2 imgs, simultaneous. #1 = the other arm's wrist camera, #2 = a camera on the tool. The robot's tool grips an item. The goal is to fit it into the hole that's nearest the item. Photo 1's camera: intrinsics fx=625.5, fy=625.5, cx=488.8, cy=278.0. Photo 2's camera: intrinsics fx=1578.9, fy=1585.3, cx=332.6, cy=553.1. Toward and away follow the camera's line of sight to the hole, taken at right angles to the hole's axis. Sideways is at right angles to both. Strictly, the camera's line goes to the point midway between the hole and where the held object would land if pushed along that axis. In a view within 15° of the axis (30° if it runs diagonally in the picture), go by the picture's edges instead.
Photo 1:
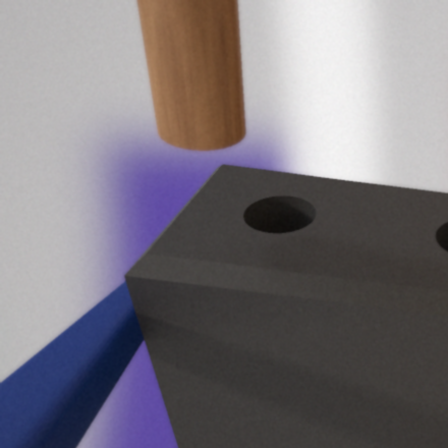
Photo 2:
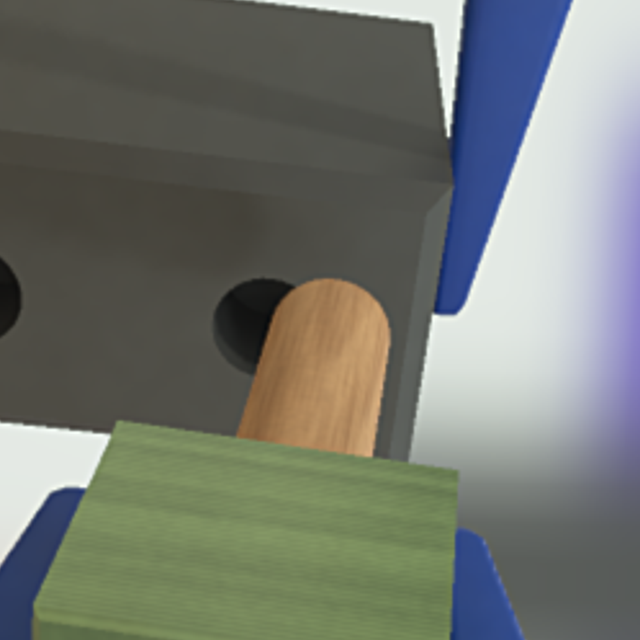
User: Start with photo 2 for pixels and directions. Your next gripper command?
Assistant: Tilt the item's tail end 4.2 degrees to the right, pivoting on its tip. Move the item 6.0 mm to the left and 7.6 mm away from the viewer. Then slide it straight in.
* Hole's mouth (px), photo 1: (280, 213)
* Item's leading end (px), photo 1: (202, 130)
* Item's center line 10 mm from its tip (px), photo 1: (194, 53)
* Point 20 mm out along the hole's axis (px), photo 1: (266, 87)
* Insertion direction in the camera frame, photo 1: [-0.11, 0.78, 0.61]
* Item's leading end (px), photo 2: (330, 335)
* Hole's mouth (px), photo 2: (266, 328)
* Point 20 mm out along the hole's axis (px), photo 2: (253, 425)
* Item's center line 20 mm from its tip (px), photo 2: (305, 441)
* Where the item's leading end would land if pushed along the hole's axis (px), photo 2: (334, 262)
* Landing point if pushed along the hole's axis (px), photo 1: (222, 237)
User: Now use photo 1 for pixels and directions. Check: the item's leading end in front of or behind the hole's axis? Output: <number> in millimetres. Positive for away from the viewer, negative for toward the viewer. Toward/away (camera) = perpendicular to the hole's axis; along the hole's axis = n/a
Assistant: -4.7
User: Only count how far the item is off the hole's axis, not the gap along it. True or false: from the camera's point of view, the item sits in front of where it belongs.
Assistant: True
